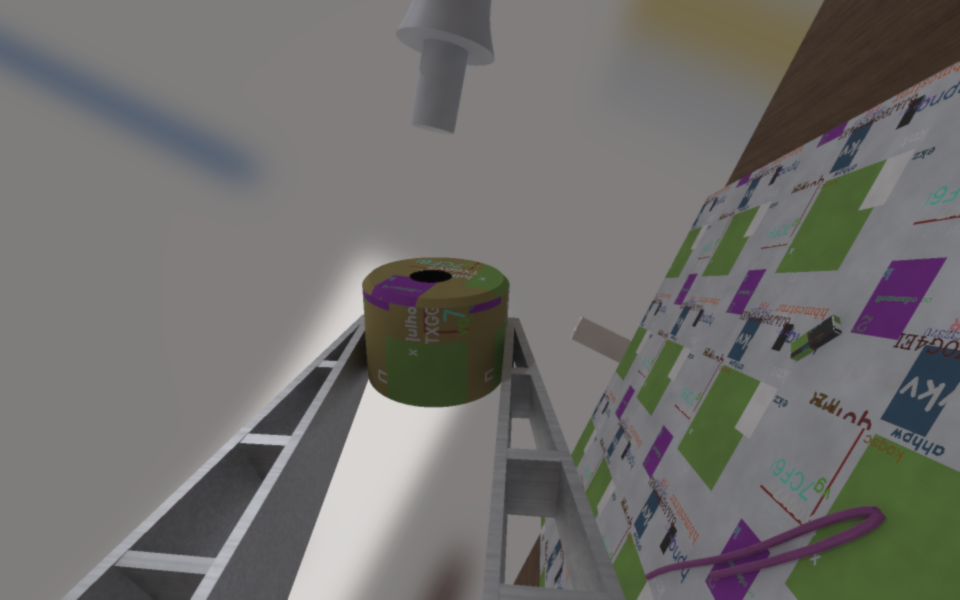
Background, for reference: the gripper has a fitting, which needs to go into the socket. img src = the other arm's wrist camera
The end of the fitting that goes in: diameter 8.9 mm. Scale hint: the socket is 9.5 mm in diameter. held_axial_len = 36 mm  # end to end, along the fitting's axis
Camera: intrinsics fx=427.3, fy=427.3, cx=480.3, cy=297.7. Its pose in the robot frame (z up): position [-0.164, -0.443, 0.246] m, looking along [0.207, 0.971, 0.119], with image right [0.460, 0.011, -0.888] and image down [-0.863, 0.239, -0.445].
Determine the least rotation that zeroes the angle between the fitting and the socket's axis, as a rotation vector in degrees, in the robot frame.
[-2, -8, -8]
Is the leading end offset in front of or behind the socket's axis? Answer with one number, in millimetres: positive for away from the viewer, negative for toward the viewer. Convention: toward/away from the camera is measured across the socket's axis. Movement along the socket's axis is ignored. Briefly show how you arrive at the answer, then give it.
Leading end at [432, 129], socket at [430, 276]
Gap along the axis ≈ 30.4 mm
Pushed straight in, it lands at [433, 273]
Its miss has a component of 2.5 px away from the viewer
Scale that way ≈ 1.35 px/mm
Offset = 2.5 / 1.35 = 1.9 mm
Answer: +1.9
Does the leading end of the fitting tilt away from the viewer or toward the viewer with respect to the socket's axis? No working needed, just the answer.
Toward
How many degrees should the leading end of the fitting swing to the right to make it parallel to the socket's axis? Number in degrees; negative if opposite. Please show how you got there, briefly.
Leading end at [432, 129]
20 mm back along its center line: [450, 19]
If it were straight, that would be at [431, 13]
The difference has a component of 19.3 px to the right
At about 5.37 px/mm, that's 19.3 / 5.37 = 3.6 mm
Its back end leans asin(3.6 / 20) = 10° that way, so its leading end points to the left
Answer: +10
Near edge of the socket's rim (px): [430, 282]
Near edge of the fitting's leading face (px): [432, 127]
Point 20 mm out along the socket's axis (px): [430, 183]
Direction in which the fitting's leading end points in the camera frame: [-0.20, 0.95, 0.25]
